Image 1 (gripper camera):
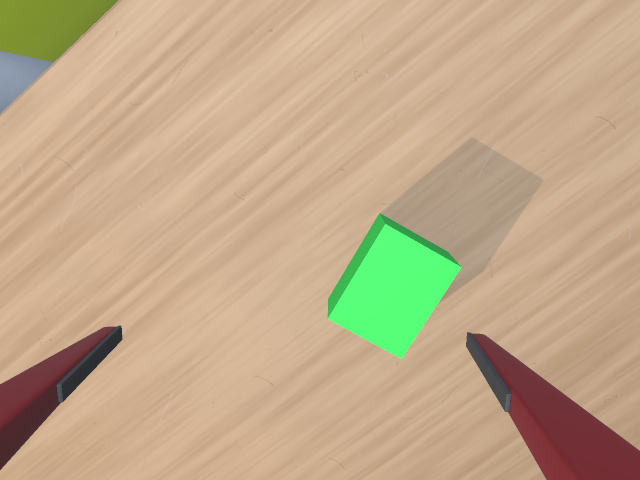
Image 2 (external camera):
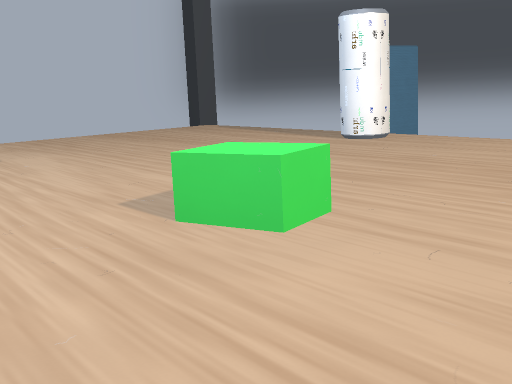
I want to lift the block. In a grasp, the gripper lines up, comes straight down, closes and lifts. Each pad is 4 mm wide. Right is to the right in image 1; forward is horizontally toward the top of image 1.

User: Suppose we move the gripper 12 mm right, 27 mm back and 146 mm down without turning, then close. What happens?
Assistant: A finger hits the block on the way in.

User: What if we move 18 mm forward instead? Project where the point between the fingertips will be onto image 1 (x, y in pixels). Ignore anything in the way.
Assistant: (292, 276)
